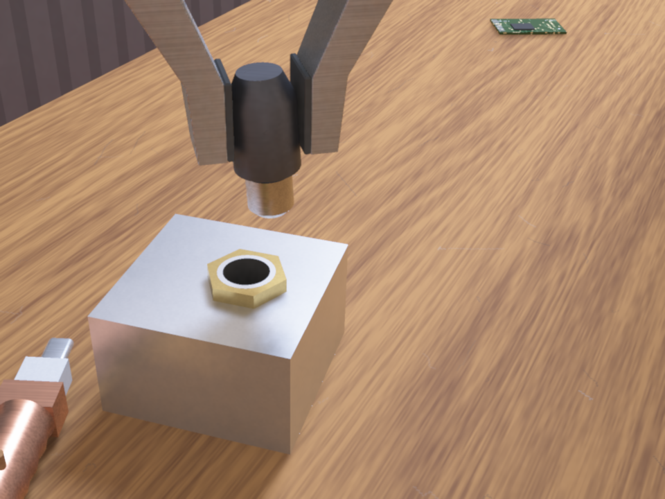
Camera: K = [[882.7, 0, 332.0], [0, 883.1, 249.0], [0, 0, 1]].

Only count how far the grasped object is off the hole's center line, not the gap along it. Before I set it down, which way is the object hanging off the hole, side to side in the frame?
Right
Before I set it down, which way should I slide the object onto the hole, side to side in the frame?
Left
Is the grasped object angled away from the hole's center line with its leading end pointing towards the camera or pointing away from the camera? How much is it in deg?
away, 1°
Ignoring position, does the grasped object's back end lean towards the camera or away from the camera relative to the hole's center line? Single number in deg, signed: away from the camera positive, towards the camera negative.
-1
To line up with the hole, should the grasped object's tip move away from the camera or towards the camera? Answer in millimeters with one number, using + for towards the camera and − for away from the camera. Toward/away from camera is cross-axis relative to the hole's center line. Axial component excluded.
1.6
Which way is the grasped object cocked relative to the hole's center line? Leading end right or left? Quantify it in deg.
right, 4°
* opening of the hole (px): (246,271)
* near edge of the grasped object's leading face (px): (271,218)
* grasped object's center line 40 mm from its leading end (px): (259,75)
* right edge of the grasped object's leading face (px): (287,208)
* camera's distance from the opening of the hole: 25.6 cm
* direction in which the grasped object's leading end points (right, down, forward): [0.04, 0.83, 0.56]
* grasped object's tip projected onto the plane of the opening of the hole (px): (272,267)
